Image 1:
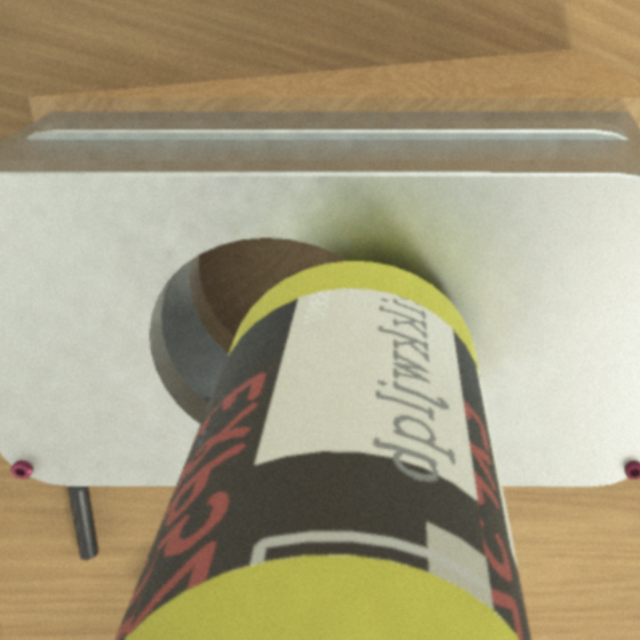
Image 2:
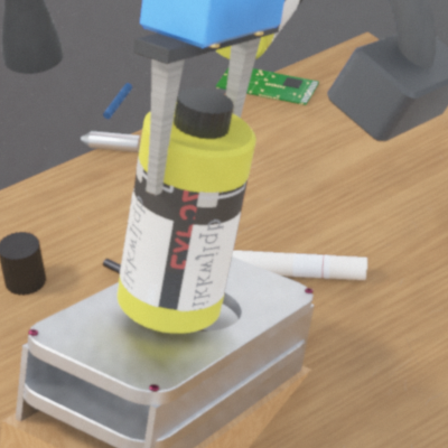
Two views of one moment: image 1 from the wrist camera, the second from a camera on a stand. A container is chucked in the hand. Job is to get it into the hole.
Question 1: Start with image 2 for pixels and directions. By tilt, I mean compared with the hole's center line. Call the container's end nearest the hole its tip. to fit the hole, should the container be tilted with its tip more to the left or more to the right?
right
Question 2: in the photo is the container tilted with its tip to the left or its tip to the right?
left
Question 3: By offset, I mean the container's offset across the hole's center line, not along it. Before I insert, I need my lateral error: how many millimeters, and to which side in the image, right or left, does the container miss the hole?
8.3 mm, left
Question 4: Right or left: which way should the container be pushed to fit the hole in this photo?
It should be pushed to the right.
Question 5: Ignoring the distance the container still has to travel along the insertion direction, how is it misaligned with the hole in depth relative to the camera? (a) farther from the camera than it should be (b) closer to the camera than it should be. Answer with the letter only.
b
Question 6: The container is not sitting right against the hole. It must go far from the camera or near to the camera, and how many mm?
Far from the camera, by 13.9 mm.
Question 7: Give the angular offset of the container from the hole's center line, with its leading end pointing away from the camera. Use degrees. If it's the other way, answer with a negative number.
7
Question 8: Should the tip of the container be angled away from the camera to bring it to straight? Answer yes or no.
no
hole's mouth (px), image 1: (278, 352)
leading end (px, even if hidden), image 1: (355, 368)
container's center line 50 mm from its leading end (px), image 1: (337, 566)
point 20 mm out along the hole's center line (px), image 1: (253, 418)
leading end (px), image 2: (168, 305)
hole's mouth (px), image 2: (186, 304)
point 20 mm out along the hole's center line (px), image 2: (192, 266)
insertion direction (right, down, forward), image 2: [-0.17, 0.90, 0.41]
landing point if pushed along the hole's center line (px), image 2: (167, 315)
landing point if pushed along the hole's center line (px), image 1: (358, 352)
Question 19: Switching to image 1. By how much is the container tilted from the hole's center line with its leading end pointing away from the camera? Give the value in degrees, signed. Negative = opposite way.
6
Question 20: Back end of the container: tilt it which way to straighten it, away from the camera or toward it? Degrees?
Away from the camera, 6°
